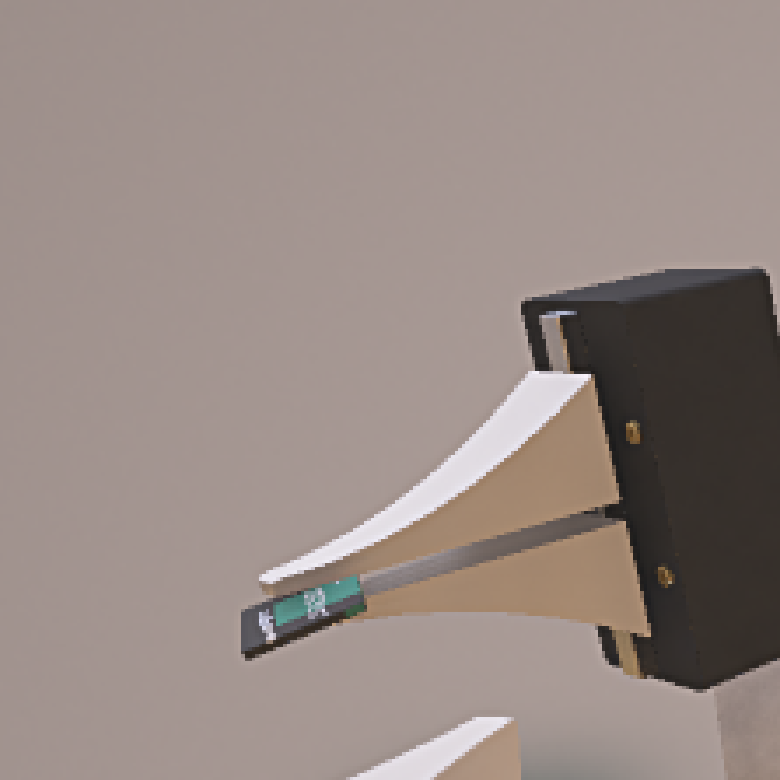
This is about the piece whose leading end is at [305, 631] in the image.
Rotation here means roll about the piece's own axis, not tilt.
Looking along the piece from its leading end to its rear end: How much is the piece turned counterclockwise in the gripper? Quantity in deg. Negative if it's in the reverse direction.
+10
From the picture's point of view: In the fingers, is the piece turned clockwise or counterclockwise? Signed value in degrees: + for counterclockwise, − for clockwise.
+10
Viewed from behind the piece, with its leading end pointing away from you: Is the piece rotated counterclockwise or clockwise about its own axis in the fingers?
Clockwise
